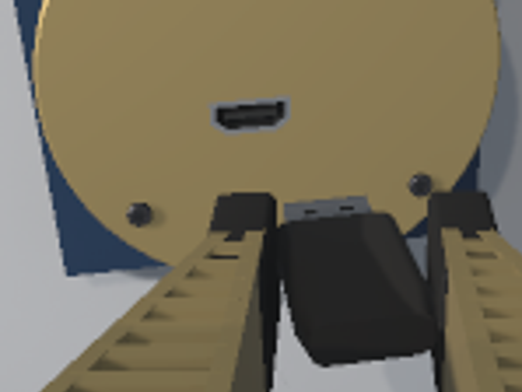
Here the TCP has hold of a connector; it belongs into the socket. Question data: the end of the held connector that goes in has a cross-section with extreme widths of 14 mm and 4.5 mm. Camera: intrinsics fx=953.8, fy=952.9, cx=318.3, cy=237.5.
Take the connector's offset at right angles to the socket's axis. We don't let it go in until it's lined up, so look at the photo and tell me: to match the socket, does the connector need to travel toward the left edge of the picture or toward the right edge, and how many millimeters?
Toward the left edge, 8 mm
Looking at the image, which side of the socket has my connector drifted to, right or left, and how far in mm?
Right, 8 mm
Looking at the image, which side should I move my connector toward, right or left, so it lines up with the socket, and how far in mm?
Left, 8 mm
